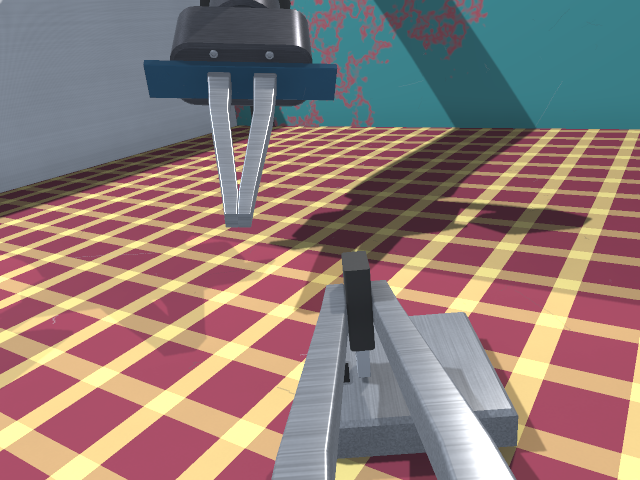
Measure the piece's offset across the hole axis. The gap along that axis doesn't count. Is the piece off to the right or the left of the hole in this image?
The right
